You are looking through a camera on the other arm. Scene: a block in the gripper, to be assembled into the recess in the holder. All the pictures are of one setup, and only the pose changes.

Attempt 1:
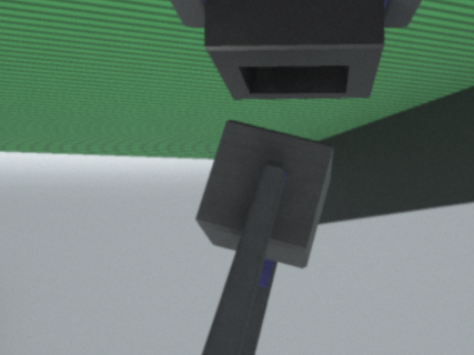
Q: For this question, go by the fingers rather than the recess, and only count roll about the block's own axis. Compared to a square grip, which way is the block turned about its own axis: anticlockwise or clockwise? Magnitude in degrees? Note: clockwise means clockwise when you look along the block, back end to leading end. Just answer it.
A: 0°

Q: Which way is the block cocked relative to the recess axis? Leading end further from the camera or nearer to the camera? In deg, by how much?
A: Further, 9°
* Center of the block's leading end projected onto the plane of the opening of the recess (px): (282, 77)

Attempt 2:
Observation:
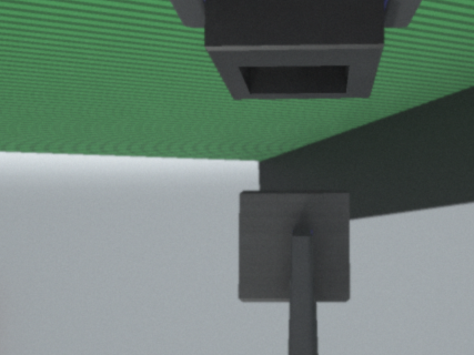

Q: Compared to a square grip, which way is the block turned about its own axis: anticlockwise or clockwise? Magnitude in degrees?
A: 0°

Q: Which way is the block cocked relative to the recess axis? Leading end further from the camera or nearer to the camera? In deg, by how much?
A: 0°
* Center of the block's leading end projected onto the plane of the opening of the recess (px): (295, 80)

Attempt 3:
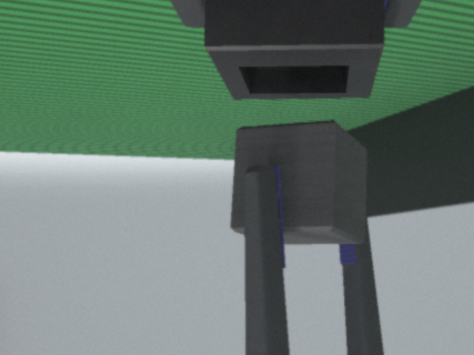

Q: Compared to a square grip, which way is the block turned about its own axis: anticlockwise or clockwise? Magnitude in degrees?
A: Clockwise, 16°

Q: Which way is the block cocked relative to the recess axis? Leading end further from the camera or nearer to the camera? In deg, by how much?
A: Further, 5°
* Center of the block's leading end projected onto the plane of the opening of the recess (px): (304, 80)

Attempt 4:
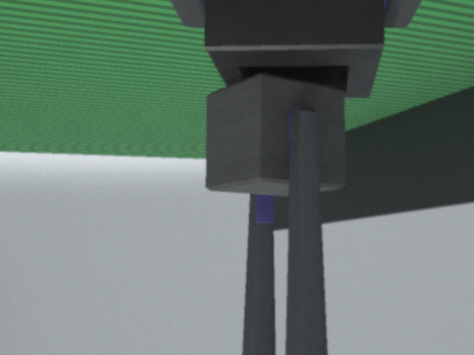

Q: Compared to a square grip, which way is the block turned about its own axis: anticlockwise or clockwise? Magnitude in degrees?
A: Clockwise, 19°

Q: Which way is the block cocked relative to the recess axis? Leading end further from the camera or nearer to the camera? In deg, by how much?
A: 0°
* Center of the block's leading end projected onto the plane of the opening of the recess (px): (274, 83)
